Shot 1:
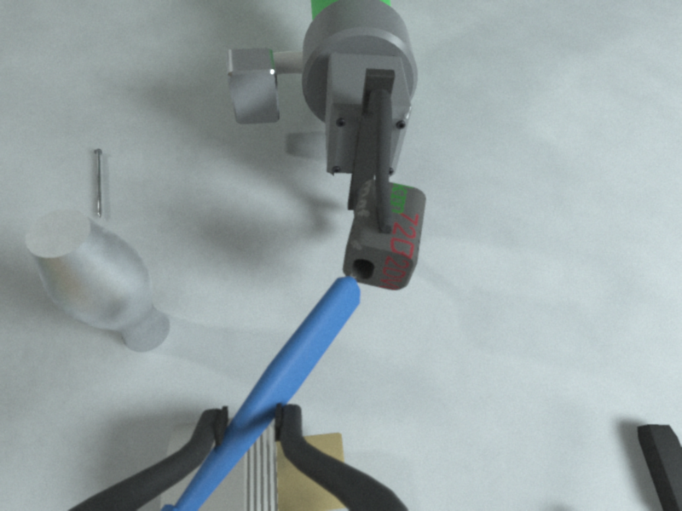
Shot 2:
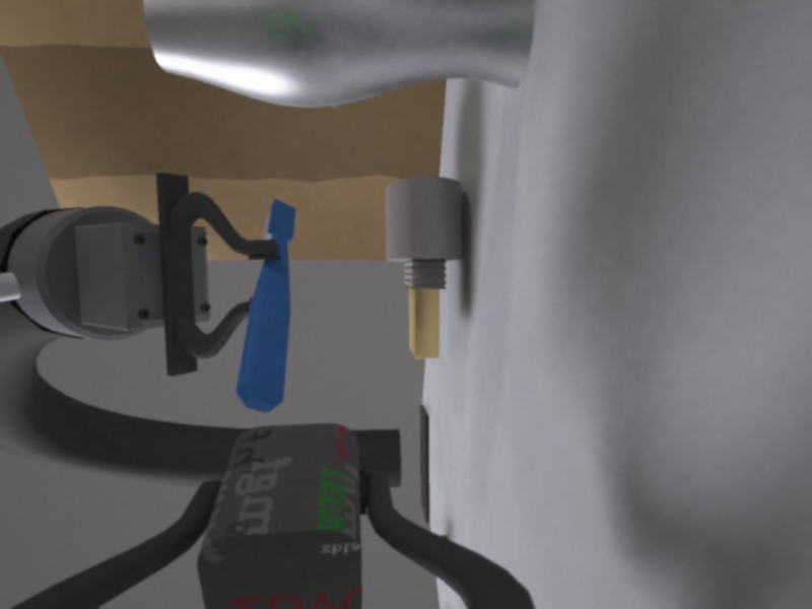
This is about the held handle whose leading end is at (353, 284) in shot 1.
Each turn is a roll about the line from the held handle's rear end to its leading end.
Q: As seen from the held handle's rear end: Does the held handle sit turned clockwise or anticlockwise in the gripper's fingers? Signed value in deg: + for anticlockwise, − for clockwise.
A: 31
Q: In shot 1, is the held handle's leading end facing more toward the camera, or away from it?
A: Away
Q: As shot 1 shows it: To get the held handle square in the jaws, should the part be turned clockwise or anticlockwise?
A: Clockwise
